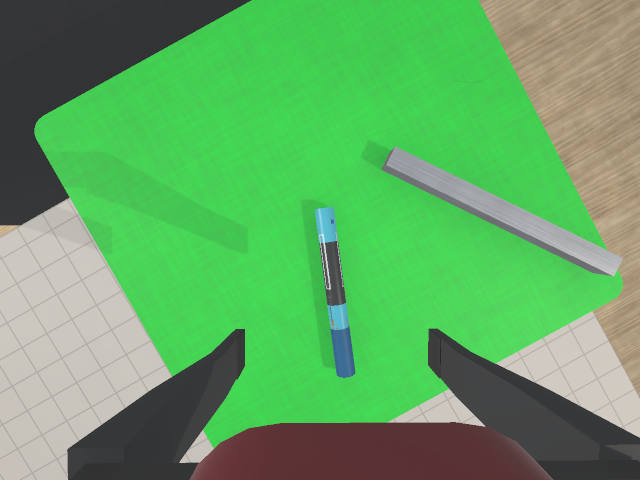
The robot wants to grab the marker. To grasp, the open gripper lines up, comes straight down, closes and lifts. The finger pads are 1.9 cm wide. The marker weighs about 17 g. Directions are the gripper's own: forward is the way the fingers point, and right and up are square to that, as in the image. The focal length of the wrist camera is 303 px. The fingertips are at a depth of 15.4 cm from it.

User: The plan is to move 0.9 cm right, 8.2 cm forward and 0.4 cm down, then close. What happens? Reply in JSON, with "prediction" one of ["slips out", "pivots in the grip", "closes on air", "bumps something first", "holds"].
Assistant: {"prediction": "closes on air"}
